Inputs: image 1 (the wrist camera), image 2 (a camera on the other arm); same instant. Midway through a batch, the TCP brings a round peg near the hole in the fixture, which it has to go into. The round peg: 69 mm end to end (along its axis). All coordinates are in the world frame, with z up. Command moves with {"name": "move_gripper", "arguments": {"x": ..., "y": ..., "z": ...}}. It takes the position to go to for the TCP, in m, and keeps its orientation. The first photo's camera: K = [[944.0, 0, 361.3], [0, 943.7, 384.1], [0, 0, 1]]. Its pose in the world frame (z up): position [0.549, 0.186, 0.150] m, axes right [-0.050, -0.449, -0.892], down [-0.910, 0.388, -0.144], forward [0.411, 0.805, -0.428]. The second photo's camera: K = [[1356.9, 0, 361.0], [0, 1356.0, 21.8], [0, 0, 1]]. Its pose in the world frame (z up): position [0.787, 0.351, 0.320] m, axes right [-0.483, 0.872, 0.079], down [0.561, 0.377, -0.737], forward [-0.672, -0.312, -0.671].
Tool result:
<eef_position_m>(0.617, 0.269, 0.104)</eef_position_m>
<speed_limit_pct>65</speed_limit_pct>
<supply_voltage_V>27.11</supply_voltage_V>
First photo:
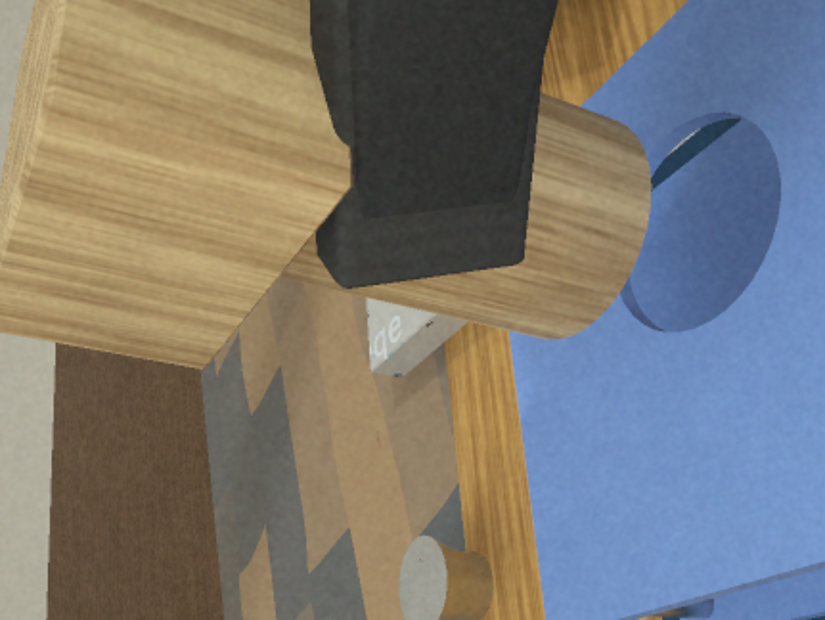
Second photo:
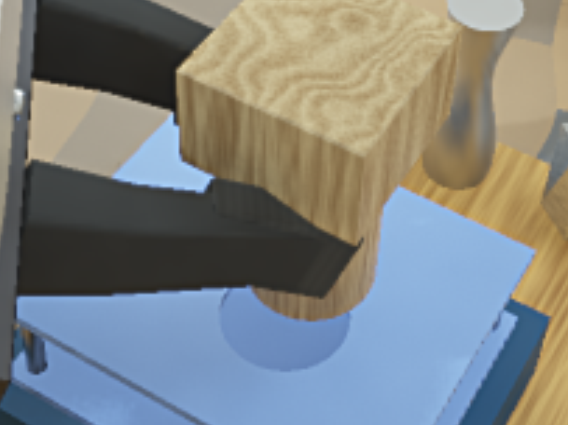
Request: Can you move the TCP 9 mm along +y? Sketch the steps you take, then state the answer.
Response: Now at (0.617, 0.269, 0.104)
Move by (0.000, 0.009, 0.000)
x: 0.617 + 0.000 = 0.617
y: 0.269 + 0.009 = 0.278
z: 0.104 + 0.000 = 0.104
So: {"name": "move_gripper", "arguments": {"x": 0.617, "y": 0.278, "z": 0.104}}
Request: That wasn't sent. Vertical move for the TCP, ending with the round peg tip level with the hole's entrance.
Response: {"name": "move_gripper", "arguments": {"x": 0.617, "y": 0.269, "z": 0.086}}
